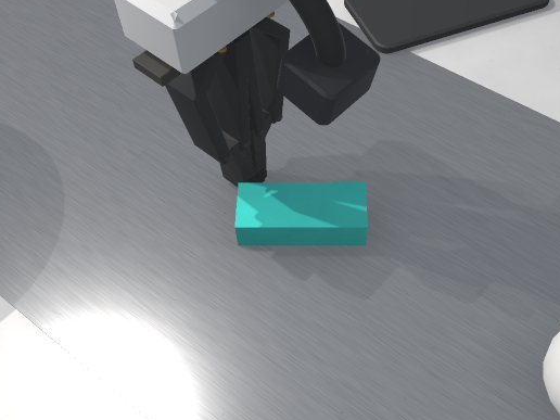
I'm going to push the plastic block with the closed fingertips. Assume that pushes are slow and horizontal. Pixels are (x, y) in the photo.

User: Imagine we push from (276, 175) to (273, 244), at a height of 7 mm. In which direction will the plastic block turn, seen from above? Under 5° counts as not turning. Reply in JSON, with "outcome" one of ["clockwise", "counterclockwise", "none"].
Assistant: {"outcome": "counterclockwise"}
